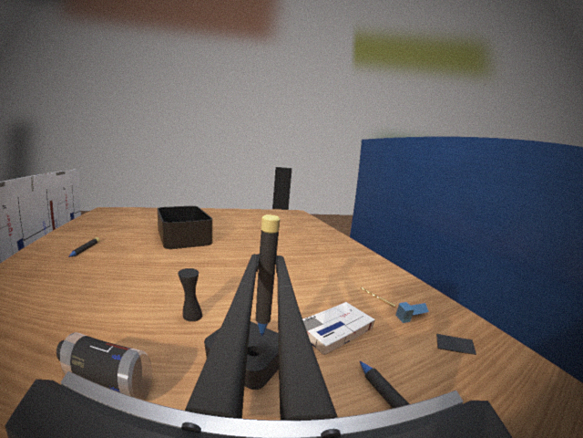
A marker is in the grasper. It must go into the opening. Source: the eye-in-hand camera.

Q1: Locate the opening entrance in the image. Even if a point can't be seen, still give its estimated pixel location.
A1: [253, 351]
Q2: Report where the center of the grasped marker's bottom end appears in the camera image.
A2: [262, 335]
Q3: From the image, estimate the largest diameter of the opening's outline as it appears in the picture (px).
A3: 16 px
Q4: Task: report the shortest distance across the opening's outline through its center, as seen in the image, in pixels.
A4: 10 px
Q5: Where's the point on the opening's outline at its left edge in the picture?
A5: [245, 350]
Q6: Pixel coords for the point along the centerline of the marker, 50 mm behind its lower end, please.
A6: [266, 279]
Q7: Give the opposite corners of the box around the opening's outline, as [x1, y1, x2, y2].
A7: [245, 345, 261, 356]
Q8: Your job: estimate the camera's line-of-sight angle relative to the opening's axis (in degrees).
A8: 46°
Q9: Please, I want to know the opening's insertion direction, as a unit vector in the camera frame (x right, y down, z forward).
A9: [-0.09, 0.97, 0.22]
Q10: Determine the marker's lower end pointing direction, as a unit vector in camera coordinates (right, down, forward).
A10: [-0.11, 0.97, 0.22]
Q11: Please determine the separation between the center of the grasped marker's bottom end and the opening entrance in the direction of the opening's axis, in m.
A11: 0.0094 m
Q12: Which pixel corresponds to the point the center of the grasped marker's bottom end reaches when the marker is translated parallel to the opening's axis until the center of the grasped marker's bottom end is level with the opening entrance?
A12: [261, 344]
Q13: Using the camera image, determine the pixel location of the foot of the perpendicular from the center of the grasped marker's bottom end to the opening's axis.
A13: [253, 342]
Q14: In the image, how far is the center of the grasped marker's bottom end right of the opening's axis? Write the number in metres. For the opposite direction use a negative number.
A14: 0.0060
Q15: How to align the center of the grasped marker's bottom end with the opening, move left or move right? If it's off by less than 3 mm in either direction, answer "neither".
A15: Left
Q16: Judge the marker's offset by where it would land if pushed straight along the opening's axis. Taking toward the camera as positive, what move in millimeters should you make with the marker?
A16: 7.8 mm
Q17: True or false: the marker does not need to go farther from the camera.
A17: True
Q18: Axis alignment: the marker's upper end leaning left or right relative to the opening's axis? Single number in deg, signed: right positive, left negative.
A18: 1
